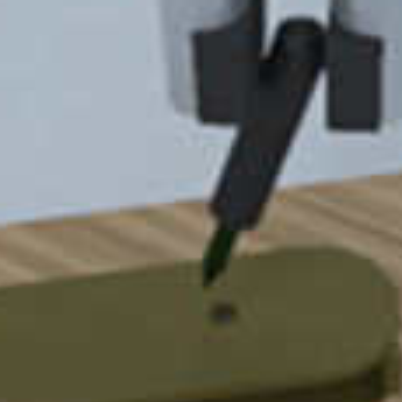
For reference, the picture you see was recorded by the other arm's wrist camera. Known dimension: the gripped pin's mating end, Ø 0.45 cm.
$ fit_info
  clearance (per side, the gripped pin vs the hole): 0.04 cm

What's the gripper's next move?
Tilt the gripped pin's top 18 deg left and 4 deg away from the camera, pivoting on its tip. Shift the gripped pin 3 mm right. Then slide it straight in.
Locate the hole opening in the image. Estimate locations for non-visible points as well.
(222, 312)
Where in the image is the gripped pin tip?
(204, 287)
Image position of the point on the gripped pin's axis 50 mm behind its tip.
(287, 80)
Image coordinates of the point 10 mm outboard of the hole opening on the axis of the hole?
(220, 273)
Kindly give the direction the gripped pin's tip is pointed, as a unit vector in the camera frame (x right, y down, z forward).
[-0.25, 0.69, 0.68]
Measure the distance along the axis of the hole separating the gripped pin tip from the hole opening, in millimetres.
7 mm
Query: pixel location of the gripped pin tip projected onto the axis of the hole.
(220, 285)
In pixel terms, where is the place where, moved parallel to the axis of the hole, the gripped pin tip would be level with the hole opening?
(206, 314)
